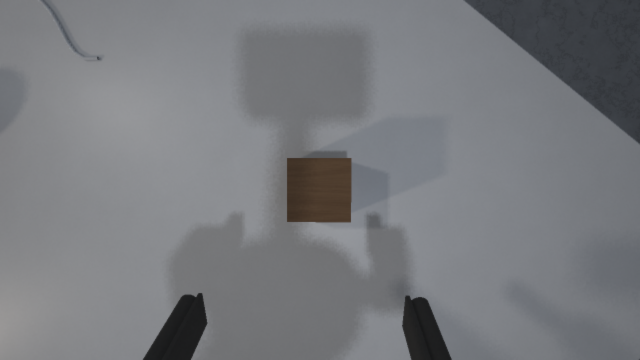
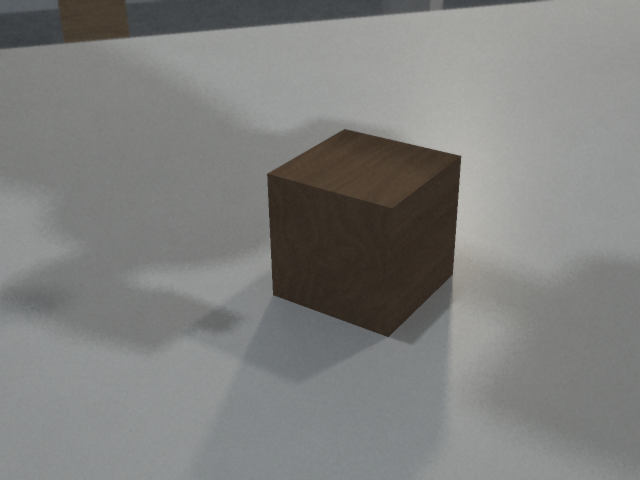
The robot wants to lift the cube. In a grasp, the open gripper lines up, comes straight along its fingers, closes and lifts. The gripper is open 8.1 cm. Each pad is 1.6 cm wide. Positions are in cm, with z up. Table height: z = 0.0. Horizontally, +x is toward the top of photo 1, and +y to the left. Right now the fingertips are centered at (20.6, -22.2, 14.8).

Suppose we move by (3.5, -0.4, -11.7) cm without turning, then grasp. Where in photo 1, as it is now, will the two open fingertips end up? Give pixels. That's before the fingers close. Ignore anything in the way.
(268, 200) and (373, 201)

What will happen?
It's held firmly, and lifts cleanly.
